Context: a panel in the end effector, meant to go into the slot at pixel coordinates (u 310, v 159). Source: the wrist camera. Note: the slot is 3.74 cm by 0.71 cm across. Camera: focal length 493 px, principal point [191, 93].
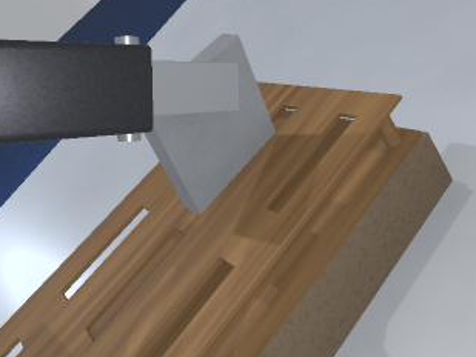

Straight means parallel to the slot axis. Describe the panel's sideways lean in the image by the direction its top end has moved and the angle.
Right, 11°

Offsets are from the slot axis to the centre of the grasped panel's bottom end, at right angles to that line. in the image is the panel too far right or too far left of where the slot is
too far left

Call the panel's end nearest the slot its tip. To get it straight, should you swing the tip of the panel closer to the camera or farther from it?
closer

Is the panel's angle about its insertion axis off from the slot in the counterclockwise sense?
Yes.

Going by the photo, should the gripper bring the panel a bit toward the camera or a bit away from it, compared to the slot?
A bit toward the camera, 13 mm.

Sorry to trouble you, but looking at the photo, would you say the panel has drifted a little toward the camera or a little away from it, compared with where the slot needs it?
away

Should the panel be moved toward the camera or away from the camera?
toward the camera
